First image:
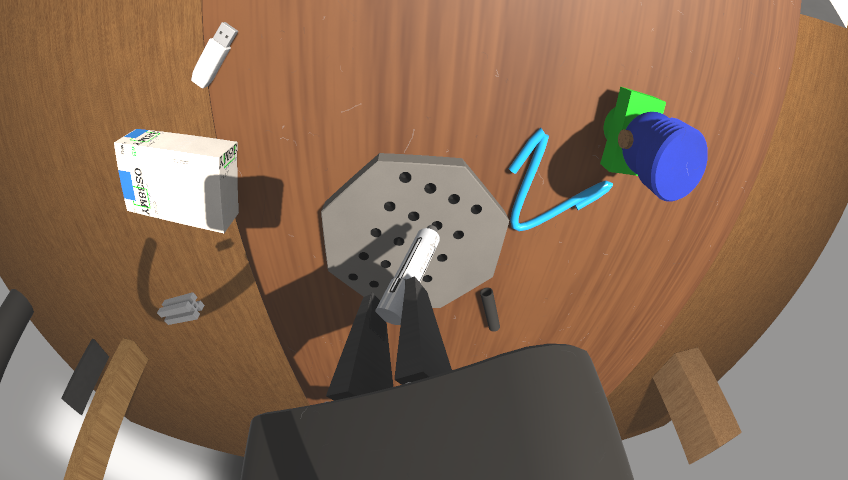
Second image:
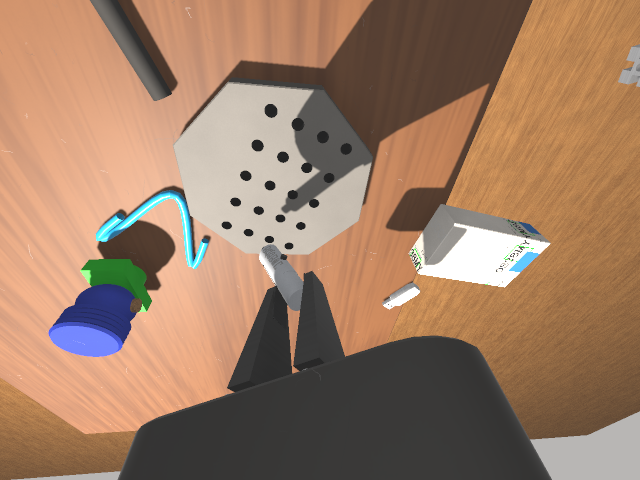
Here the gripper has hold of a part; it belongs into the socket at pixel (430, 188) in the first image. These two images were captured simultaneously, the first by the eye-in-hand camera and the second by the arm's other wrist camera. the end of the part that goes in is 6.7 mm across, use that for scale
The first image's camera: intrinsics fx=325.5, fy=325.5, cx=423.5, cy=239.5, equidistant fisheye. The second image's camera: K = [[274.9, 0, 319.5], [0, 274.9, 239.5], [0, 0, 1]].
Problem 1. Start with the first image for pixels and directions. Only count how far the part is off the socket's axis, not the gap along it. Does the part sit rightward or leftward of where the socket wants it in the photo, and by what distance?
Leftward, 1.9 mm

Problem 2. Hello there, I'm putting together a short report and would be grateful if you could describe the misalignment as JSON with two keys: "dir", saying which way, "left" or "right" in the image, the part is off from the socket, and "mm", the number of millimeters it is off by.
{"dir": "left", "mm": 1.9}

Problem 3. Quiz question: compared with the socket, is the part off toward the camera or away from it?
Away from it

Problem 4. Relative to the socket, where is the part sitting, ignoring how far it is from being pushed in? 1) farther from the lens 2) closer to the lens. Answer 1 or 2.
1

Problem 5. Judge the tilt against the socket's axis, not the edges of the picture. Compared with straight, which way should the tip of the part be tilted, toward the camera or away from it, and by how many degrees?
Away from the camera, 8.8°

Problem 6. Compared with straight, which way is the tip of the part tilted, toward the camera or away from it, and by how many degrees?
Toward the camera, 8.8°

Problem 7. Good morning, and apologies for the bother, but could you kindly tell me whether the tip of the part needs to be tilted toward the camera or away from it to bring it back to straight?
Away

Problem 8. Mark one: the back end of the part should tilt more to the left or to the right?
right

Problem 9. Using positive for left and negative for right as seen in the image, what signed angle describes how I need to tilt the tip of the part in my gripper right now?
24.6°
